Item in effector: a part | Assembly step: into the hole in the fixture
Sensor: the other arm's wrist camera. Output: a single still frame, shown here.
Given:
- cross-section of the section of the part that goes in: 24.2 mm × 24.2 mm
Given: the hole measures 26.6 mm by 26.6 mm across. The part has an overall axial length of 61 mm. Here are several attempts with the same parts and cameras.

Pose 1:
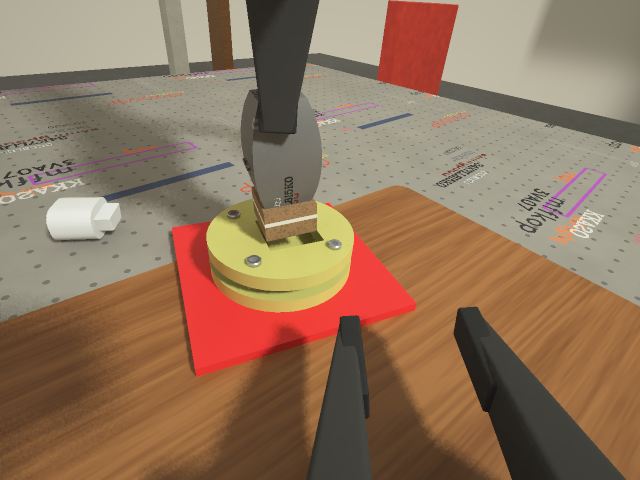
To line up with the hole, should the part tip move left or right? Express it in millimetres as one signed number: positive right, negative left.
1.9
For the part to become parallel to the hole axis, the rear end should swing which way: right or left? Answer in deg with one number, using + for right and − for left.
3
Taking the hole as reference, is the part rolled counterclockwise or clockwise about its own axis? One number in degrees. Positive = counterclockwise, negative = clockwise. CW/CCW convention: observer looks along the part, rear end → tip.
-2
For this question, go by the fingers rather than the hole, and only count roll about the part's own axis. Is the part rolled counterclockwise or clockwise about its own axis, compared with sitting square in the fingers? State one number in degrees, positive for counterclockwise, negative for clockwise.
13
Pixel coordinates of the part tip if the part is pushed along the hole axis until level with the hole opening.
x=284, y=229
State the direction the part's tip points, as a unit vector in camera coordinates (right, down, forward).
[-0.02, 0.78, 0.62]

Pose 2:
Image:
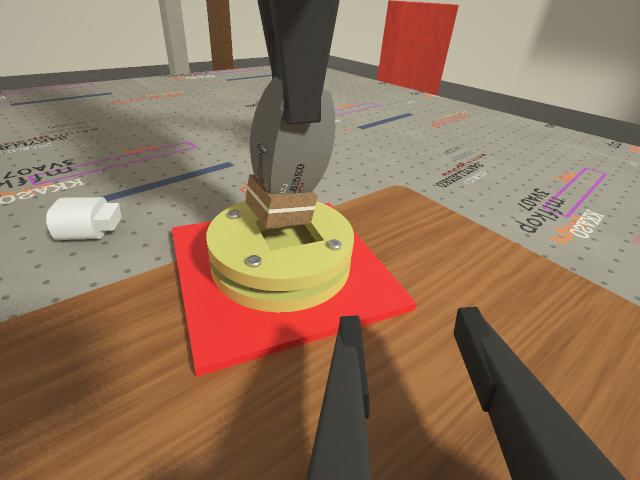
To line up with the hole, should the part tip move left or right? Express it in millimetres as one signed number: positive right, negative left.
5.4
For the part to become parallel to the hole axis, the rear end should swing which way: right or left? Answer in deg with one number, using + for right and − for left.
-10
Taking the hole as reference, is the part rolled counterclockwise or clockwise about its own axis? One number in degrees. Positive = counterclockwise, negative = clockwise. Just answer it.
9
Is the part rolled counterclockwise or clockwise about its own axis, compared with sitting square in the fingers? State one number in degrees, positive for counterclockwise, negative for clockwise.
18
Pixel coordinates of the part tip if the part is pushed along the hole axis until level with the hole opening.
x=277, y=224
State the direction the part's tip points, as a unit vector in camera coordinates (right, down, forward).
[-0.23, 0.84, 0.50]

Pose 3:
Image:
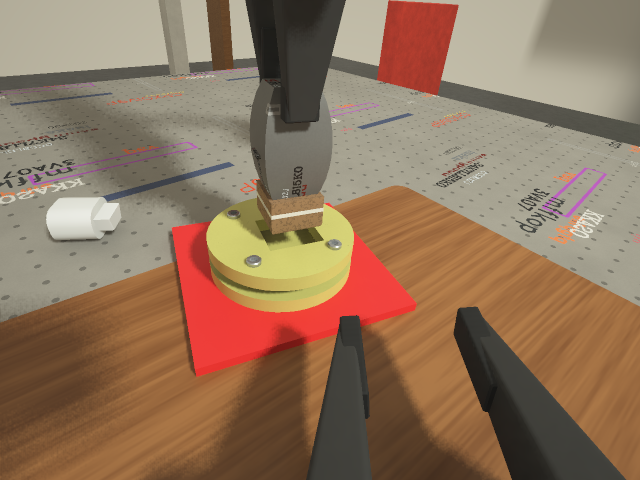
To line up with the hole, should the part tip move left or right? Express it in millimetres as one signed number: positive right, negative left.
0.0
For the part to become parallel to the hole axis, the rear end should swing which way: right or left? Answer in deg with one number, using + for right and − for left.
0
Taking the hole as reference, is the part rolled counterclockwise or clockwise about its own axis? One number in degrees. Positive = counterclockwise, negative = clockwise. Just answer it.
0
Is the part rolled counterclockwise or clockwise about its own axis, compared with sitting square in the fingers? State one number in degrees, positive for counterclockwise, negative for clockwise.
0
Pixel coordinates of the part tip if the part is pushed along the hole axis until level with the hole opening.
x=288, y=230
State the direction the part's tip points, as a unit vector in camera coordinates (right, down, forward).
[-0.06, 0.82, 0.57]

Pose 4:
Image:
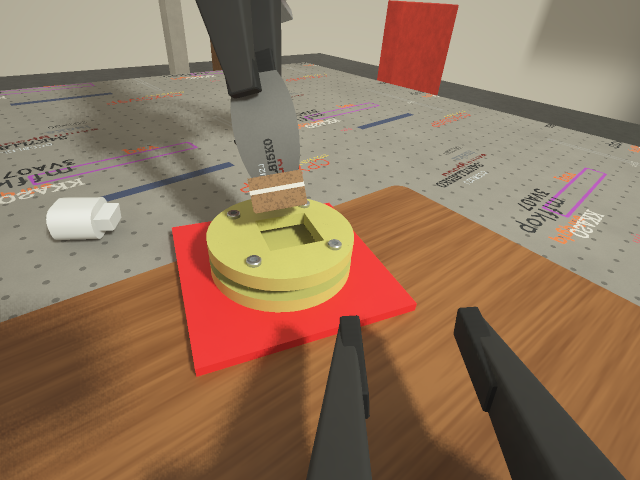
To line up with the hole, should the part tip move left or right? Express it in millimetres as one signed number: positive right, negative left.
3.1
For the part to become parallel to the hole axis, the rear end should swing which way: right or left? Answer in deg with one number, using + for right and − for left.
11
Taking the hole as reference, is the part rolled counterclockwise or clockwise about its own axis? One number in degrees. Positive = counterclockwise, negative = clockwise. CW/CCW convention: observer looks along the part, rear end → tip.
-18
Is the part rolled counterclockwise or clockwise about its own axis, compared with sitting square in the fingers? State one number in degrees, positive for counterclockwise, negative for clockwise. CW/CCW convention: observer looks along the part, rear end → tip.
17
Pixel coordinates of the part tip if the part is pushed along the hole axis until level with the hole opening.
x=282, y=227
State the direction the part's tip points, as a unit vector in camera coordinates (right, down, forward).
[0.18, 0.98, 0.09]

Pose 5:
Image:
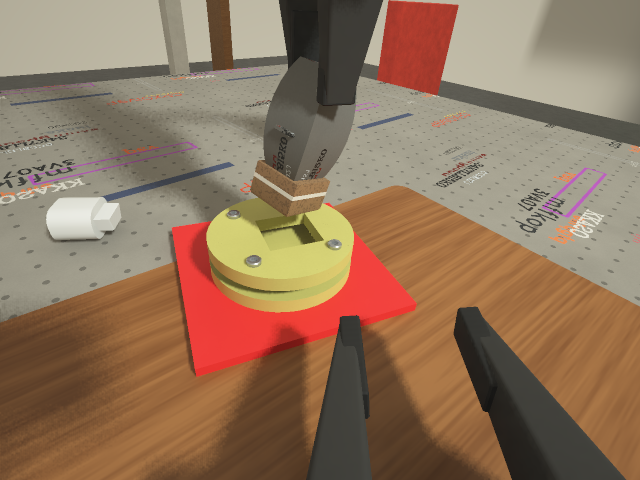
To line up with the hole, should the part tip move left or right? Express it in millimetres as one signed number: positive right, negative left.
1.7
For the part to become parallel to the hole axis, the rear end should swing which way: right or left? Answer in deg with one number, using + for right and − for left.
-16
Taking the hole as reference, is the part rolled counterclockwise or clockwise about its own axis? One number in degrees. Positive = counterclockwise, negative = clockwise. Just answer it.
27
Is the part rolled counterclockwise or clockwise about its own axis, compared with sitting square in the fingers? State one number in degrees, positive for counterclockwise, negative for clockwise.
27
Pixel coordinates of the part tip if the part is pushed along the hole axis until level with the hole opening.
x=285, y=227
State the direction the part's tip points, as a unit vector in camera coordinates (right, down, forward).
[-0.32, 0.84, 0.44]

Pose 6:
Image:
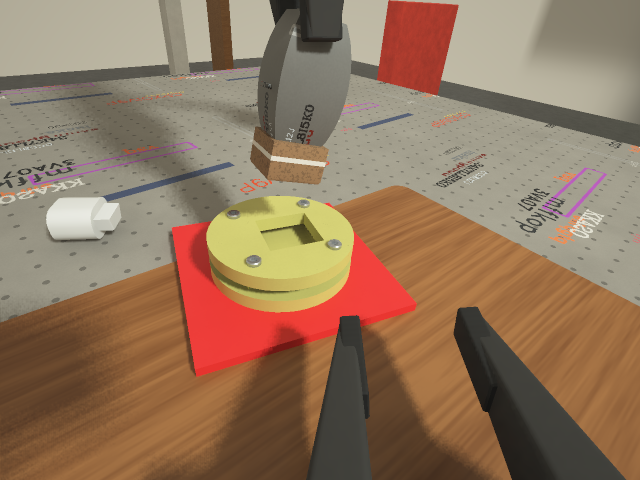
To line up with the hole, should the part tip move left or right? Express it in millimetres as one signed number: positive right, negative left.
2.4
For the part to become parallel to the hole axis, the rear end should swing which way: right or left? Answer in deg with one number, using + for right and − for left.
-11
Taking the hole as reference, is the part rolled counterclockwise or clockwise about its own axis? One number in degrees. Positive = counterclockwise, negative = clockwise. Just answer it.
2
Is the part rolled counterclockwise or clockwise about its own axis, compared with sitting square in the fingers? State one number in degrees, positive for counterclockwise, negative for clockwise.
5
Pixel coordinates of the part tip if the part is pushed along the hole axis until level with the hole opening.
x=283, y=231
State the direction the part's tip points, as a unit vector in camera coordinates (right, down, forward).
[-0.24, 0.88, 0.41]

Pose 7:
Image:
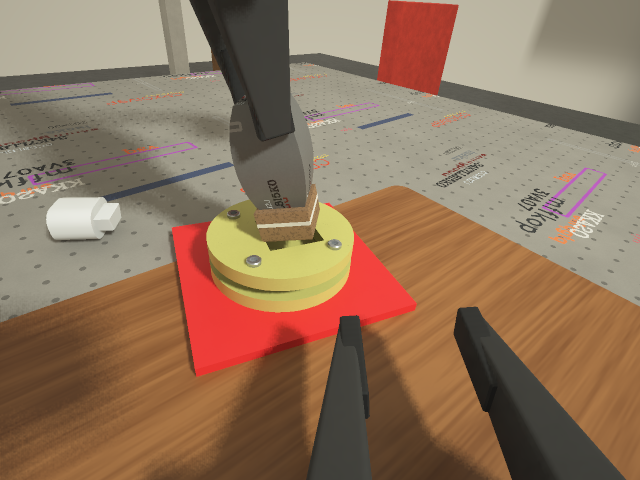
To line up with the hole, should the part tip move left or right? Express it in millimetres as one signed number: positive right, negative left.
-1.9
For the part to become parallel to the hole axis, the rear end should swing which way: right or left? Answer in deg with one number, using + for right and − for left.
13
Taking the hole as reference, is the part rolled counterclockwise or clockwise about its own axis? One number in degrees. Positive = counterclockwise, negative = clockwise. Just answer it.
-31
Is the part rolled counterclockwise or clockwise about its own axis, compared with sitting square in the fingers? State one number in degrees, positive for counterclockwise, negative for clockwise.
-31
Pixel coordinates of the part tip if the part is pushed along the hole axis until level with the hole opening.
x=292, y=231
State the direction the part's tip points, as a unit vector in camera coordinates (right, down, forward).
[0.16, 0.80, 0.57]

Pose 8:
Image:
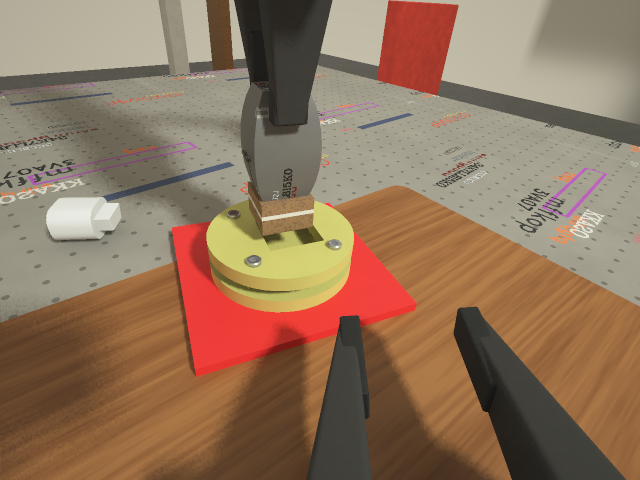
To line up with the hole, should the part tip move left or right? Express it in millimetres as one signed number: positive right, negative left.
4.1
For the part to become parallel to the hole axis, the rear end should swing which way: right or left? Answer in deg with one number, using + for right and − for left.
0
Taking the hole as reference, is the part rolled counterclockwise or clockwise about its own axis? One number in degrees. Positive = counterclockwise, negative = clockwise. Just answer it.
0
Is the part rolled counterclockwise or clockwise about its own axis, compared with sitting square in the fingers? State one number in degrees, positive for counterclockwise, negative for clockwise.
0
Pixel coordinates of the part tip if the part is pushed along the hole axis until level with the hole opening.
x=280, y=228
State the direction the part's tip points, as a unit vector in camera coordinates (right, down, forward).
[-0.06, 0.82, 0.57]
